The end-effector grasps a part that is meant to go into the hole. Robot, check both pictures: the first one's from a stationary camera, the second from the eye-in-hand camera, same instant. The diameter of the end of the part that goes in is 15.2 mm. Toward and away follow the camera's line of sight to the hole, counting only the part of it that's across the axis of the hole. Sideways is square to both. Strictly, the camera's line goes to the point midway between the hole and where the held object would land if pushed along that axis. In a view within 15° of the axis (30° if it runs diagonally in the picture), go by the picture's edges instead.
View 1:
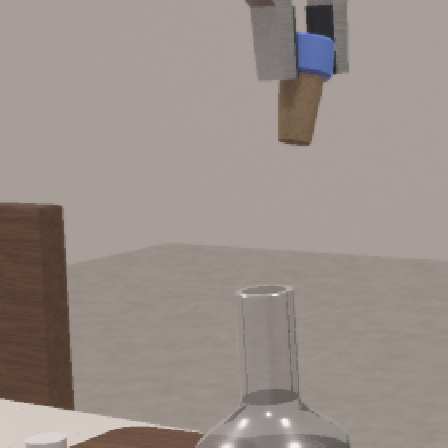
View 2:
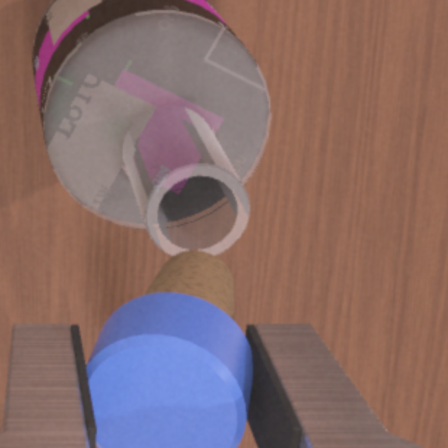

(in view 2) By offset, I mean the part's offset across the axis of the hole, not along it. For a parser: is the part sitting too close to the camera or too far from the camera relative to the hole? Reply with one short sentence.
It is too close to the camera.
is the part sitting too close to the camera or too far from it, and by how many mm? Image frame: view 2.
too close to the camera, 12.8 mm
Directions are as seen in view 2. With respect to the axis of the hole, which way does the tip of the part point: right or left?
right
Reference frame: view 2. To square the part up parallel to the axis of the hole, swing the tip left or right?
left
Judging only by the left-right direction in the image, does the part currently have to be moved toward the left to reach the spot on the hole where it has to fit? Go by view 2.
No
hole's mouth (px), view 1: (264, 290)
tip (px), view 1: (294, 142)
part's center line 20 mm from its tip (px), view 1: (300, 86)
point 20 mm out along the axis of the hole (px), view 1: (260, 232)
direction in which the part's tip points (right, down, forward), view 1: [-0.10, 0.96, -0.25]
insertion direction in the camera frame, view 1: [0.06, 1.00, 0.00]
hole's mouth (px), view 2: (197, 213)
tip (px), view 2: (195, 284)
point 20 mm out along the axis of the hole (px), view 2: (217, 256)
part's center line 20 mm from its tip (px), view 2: (177, 346)
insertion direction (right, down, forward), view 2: [0.00, -0.41, 0.91]
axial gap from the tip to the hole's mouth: 50.4 mm
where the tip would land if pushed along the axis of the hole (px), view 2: (149, 168)
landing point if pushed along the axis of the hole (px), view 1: (302, 286)
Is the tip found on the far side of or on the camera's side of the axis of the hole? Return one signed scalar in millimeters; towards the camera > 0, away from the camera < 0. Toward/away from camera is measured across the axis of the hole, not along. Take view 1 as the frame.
-2.4
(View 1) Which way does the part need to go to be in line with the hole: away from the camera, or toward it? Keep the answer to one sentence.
It needs to go toward the camera.
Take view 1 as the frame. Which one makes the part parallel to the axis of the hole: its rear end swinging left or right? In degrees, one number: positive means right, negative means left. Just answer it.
-9.6
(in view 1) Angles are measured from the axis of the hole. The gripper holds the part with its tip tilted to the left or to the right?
The tip is tilted to the left.
